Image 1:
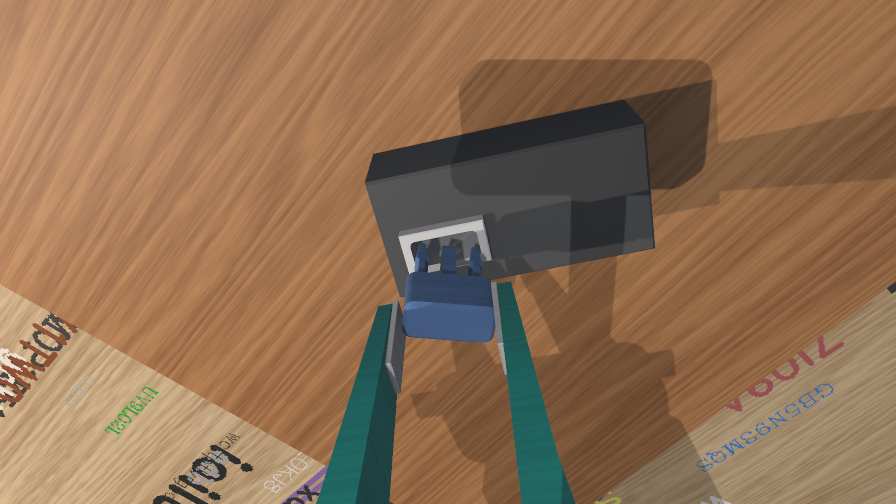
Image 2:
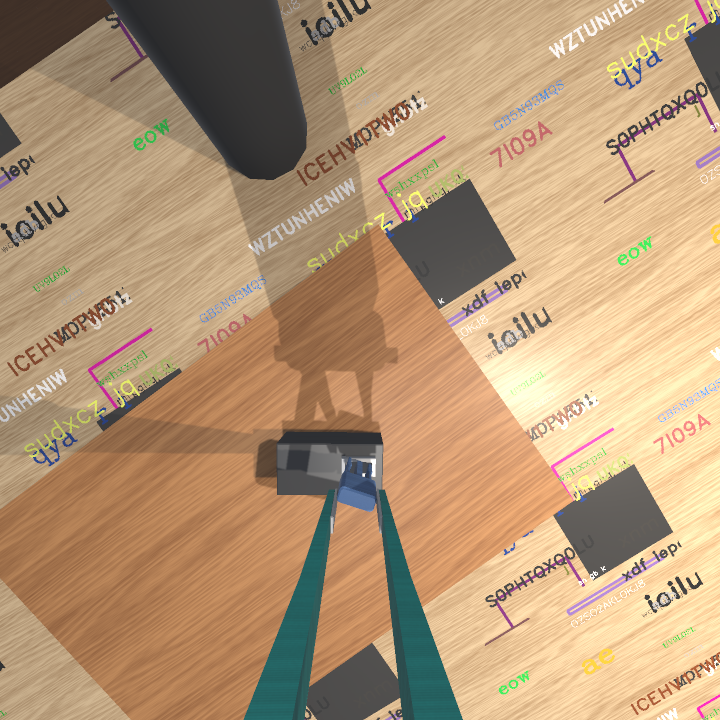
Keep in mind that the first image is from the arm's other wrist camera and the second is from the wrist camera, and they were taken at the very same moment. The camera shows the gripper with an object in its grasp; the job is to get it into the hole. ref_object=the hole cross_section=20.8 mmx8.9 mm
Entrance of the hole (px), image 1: (445, 249)
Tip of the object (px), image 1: (447, 256)
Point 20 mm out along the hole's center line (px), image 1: (445, 283)
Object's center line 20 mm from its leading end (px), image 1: (448, 288)
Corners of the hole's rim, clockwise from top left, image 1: (409, 243), (476, 229), (481, 255), (416, 268)
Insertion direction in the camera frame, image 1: [0.00, -0.48, 0.88]
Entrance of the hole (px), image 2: (358, 467)
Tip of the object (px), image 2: (358, 465)
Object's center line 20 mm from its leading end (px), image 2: (357, 481)
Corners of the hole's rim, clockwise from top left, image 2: (345, 462), (372, 462), (372, 473), (344, 473)
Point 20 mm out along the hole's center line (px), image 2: (358, 482)
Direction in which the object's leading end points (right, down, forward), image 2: [0.00, -0.11, 0.99]
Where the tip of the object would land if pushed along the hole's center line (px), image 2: (358, 464)
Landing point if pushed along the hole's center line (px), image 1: (447, 255)
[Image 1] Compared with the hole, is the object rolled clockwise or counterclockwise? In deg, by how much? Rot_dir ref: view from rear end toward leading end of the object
Clockwise, 18°
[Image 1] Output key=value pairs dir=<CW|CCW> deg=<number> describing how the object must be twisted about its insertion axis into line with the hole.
dir=CCW deg=18
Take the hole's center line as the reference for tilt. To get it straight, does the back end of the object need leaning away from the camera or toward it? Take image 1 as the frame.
Away from the camera
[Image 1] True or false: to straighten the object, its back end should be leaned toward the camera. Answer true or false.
false
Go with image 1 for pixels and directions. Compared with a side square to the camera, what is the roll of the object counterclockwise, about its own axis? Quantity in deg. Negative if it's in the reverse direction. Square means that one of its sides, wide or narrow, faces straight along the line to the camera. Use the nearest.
-7
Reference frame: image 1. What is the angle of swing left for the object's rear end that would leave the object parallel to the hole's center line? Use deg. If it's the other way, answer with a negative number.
+1
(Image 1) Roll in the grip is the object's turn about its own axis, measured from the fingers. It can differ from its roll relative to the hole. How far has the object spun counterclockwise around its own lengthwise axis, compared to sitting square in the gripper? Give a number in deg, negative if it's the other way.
-18
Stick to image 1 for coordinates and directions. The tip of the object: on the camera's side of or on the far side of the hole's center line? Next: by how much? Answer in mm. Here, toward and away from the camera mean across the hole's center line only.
Far side, 2 mm
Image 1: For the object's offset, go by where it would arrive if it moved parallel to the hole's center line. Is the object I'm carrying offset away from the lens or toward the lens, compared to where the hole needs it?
It's offset away from the lens.
